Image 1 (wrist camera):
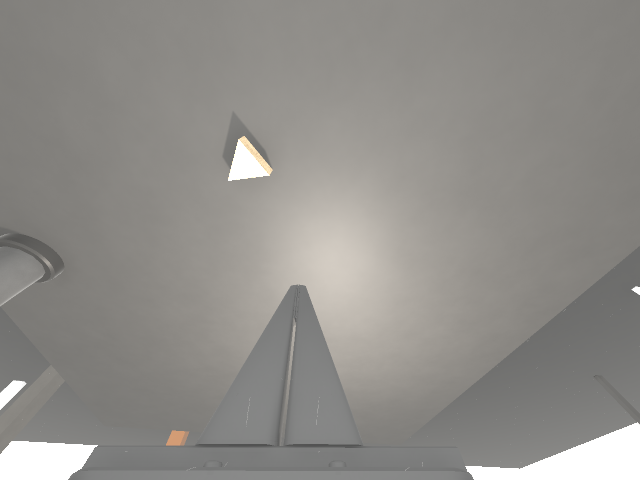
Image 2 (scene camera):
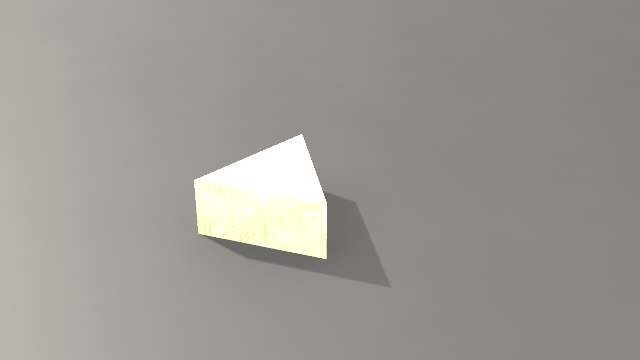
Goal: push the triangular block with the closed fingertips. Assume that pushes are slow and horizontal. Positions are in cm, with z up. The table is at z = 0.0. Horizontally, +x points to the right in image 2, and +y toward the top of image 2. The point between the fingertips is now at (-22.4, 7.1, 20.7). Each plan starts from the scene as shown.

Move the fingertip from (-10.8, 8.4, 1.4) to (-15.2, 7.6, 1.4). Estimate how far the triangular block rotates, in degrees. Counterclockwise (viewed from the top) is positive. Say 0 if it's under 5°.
-48

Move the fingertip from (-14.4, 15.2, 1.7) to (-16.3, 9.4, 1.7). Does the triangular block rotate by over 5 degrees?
Yes

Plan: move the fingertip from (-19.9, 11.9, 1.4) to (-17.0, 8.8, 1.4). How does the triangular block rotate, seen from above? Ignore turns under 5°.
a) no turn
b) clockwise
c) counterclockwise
c

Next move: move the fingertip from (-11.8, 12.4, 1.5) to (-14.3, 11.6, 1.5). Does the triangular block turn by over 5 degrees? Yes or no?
Yes

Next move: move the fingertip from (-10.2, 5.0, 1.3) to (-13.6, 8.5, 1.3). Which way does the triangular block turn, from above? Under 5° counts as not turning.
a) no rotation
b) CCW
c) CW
a

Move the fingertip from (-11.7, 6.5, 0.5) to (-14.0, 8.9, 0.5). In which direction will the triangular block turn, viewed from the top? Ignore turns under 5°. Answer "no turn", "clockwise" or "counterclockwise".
no turn
